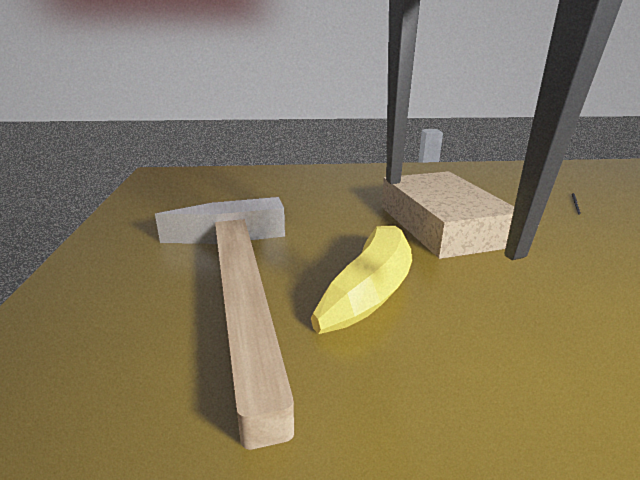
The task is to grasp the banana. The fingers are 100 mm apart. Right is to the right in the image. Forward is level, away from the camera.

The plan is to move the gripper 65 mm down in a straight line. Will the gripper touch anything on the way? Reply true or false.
true
